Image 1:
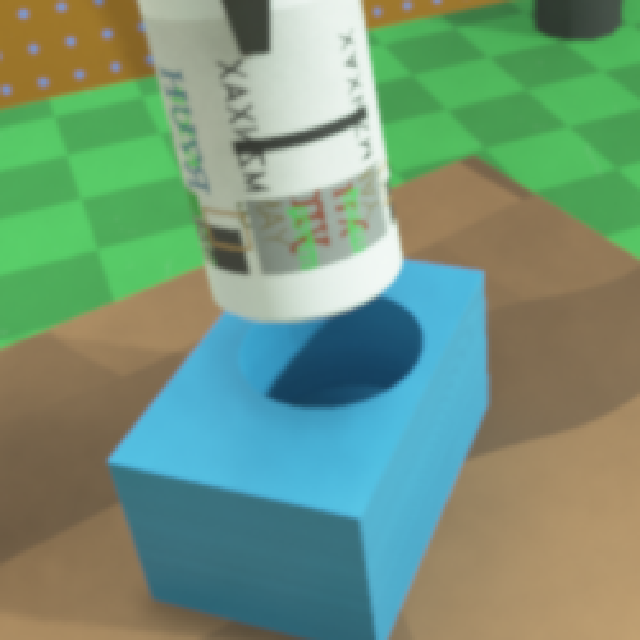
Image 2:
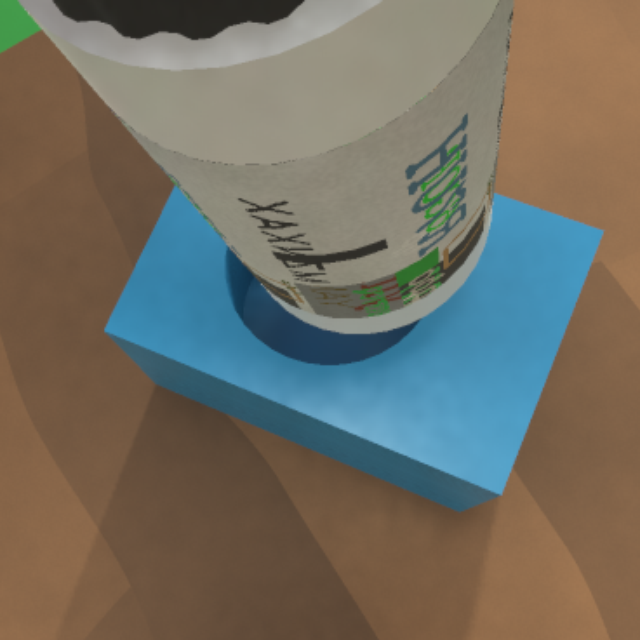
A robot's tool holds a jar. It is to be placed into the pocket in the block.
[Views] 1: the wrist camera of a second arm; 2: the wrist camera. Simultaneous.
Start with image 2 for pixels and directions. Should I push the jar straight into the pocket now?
Not yet. Swing the jar's rear end 9.5° right and 4.3° to the far side, pivoting on its leading end. Shift the jar 7 mm left and 3 mm to the far side. Then push it straight in.
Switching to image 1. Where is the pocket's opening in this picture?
(332, 345)
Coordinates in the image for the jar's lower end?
(309, 279)
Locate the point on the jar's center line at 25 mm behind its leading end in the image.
(290, 192)
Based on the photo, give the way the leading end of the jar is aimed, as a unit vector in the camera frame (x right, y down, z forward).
[0.12, 0.88, 0.45]
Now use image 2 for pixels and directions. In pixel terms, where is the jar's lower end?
(365, 218)
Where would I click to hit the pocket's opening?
(330, 262)
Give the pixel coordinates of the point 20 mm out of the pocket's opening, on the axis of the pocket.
(330, 225)
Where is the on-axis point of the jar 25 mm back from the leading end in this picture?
(347, 162)
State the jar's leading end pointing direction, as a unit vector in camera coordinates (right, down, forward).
[0.25, 0.13, 0.96]
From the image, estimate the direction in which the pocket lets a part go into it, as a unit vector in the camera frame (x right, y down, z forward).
[0.09, 0.20, 0.98]
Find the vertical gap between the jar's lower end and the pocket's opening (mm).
29 mm
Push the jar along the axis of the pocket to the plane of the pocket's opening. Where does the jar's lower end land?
(360, 272)
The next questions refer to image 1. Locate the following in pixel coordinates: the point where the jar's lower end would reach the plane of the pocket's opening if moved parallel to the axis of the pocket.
(321, 362)
